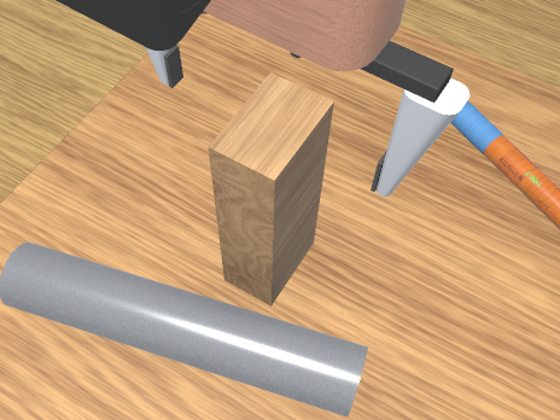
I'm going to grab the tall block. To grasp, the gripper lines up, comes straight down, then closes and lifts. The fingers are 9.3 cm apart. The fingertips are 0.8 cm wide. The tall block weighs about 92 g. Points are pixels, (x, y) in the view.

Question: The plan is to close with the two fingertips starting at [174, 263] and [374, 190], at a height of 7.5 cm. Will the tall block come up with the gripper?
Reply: No
